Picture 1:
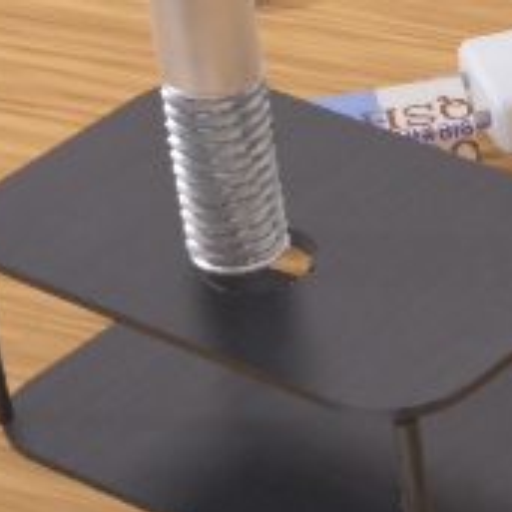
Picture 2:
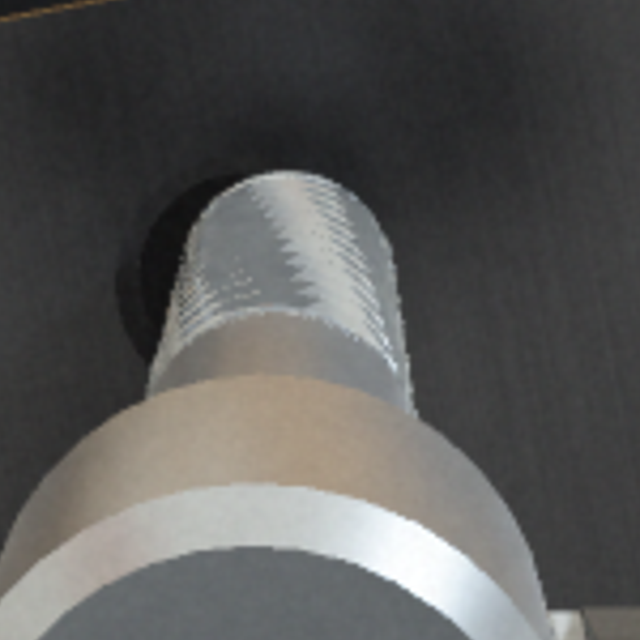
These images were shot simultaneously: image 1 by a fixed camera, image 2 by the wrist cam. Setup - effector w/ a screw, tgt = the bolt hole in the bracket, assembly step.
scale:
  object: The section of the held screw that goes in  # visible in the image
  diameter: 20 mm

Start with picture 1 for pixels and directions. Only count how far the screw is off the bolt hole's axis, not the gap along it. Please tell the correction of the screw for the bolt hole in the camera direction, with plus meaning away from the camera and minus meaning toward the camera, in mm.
-2.6 mm
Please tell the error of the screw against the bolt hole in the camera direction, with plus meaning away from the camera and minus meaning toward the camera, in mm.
+2.6 mm
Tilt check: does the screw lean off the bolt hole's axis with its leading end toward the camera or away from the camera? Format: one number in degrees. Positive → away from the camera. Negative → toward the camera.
1
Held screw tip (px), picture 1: [238, 248]
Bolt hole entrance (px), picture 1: [257, 259]
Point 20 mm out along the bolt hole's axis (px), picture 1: [242, 168]
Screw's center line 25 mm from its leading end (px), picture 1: [221, 135]
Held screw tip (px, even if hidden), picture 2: [287, 271]
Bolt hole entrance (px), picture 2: [245, 282]
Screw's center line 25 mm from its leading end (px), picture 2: [281, 373]
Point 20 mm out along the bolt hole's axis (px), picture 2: [240, 361]
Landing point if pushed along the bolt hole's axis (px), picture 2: [286, 267]
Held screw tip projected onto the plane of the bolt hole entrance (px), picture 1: [239, 254]
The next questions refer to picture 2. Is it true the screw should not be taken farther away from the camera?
No
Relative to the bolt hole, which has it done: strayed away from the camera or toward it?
toward
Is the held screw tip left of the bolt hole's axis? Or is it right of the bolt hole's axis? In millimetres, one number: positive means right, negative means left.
3.8
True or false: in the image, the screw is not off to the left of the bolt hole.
True
